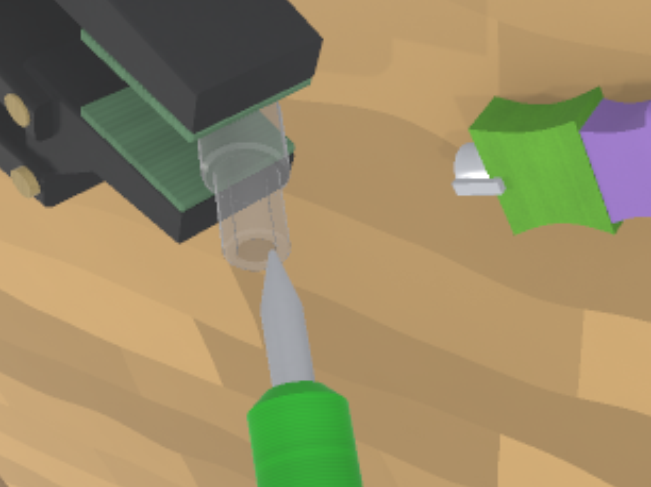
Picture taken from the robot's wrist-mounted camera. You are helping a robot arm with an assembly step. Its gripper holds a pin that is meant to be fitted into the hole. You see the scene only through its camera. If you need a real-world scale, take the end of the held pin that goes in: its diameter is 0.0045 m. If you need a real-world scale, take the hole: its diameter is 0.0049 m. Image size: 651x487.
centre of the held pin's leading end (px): [272, 251]
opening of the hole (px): [257, 252]
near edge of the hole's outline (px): [255, 240]
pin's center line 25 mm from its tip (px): [308, 471]
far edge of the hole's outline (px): [259, 264]
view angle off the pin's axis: 63°

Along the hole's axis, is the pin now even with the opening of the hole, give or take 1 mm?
no
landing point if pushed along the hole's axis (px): [259, 163]
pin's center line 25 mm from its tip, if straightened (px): [301, 455]

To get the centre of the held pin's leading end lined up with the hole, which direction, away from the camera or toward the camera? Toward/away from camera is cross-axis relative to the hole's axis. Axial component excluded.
away

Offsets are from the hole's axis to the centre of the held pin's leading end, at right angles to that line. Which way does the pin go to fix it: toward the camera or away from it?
Away from the camera, 16 mm.

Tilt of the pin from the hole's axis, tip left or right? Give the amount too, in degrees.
left, 1°

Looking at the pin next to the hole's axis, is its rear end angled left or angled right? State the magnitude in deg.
right, 1°

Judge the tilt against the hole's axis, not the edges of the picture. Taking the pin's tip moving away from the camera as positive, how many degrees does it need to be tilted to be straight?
11°

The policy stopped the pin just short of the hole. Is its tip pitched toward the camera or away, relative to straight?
Its tip is pitched toward the camera.
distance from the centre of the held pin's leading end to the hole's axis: 16 mm
